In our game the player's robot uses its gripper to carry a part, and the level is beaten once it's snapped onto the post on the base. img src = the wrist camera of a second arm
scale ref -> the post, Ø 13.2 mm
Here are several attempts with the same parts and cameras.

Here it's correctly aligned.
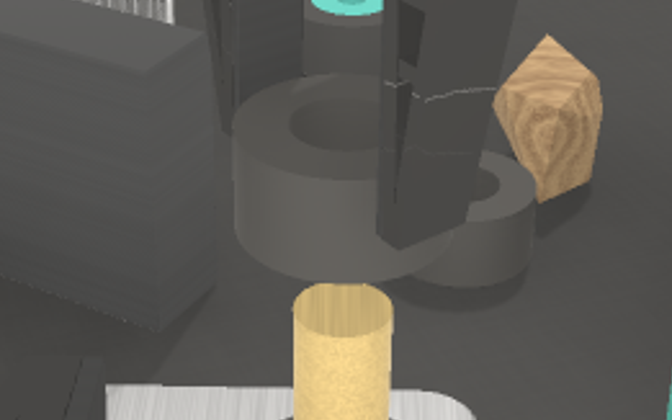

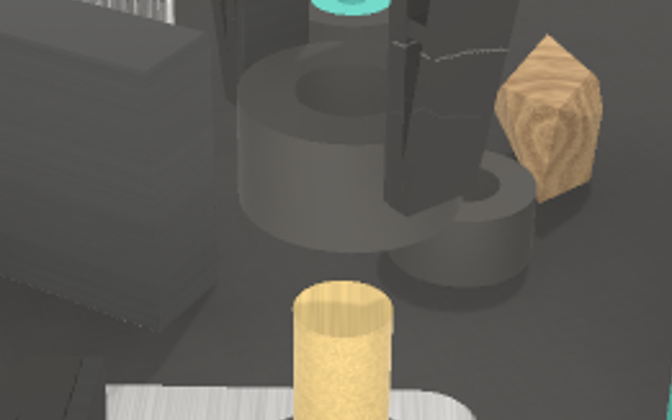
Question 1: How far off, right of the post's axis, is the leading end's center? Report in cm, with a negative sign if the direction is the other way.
+0.07
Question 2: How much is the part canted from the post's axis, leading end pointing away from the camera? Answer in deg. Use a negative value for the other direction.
0.0
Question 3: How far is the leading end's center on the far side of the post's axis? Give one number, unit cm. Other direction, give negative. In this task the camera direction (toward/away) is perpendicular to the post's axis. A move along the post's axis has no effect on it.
-0.16

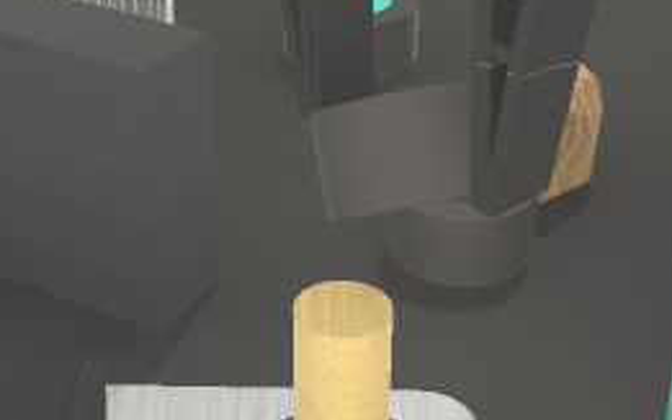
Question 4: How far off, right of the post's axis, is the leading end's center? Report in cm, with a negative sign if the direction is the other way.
+1.13
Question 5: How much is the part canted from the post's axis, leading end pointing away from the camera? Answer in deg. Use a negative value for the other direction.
-31.2
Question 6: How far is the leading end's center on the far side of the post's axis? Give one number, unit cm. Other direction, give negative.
+1.01

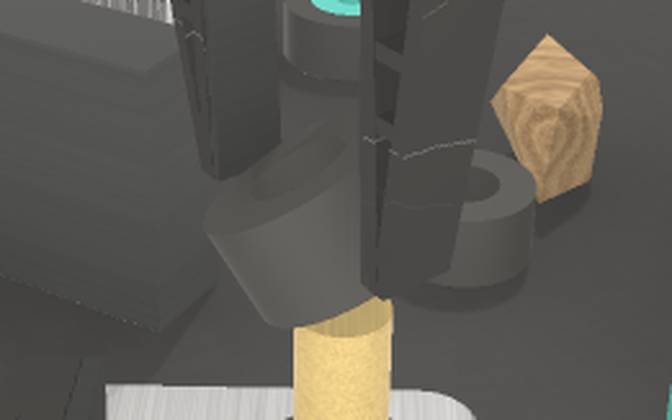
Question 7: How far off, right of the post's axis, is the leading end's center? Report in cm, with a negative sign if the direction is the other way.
+0.17
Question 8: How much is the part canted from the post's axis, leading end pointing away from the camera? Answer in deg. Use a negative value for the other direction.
-8.7
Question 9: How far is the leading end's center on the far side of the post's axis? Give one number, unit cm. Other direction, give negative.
-0.22
